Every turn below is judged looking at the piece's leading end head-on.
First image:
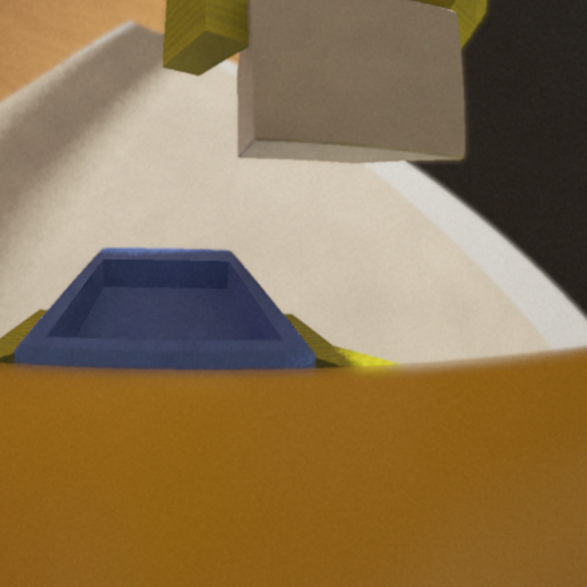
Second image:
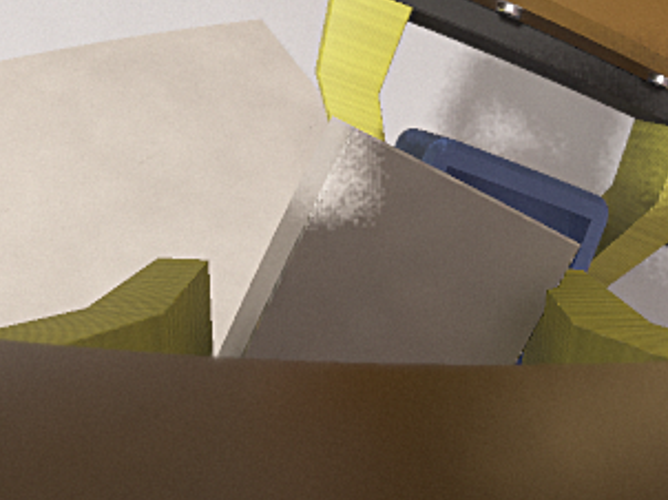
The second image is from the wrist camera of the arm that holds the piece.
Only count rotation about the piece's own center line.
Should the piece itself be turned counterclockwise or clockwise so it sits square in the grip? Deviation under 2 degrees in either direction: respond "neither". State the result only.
clockwise
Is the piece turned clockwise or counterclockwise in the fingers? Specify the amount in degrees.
counterclockwise, 26 degrees
